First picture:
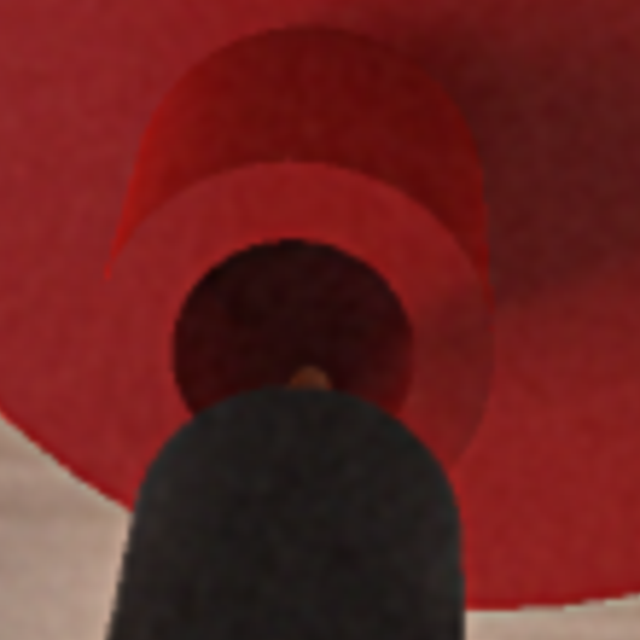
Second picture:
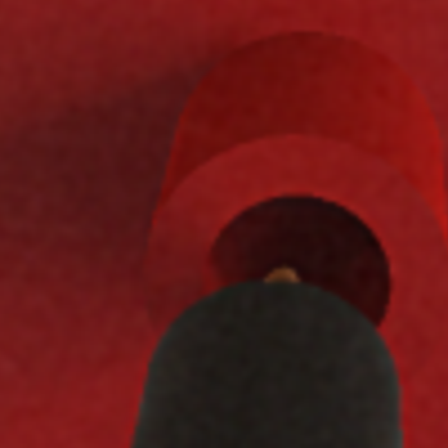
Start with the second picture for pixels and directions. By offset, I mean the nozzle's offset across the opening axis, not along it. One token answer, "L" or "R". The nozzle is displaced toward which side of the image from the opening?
L

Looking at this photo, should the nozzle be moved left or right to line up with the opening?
It should be moved right.

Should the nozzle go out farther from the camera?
Yes

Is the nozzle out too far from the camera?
No

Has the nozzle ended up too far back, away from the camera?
No
